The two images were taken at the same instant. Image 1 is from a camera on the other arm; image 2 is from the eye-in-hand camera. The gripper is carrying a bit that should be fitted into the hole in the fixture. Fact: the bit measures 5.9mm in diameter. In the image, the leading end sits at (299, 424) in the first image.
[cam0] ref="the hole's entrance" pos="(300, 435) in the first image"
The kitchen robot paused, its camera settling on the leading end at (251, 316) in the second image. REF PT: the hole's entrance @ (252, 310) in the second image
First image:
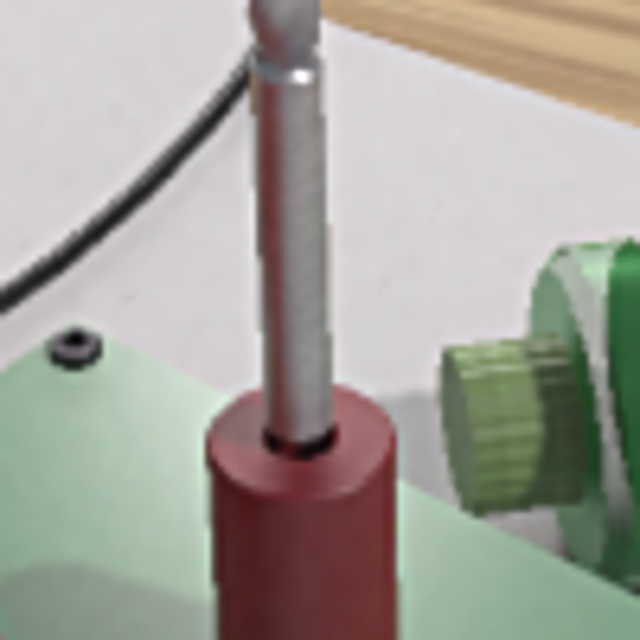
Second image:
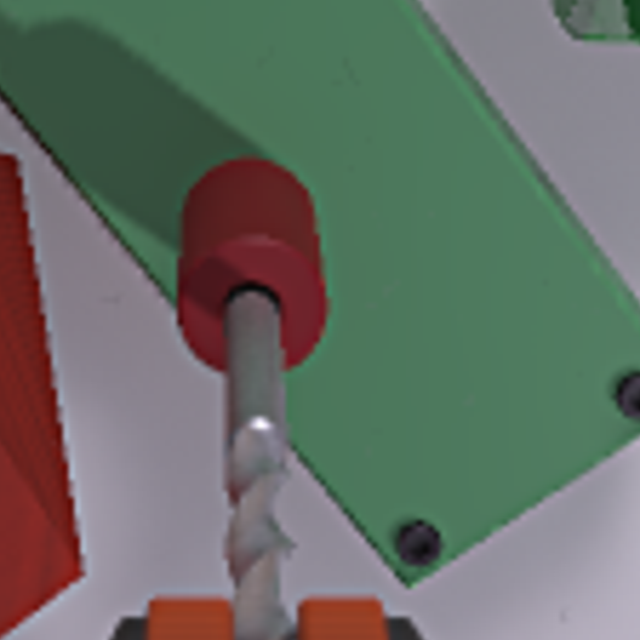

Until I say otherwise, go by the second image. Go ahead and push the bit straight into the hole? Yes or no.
Yes. It's lined up and straight, so push it straight in.
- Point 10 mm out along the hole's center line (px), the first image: (296, 341)
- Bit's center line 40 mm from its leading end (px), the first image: (284, 18)
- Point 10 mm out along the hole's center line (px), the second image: (253, 344)
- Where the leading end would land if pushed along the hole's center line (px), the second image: (251, 312)
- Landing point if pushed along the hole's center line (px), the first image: (299, 436)
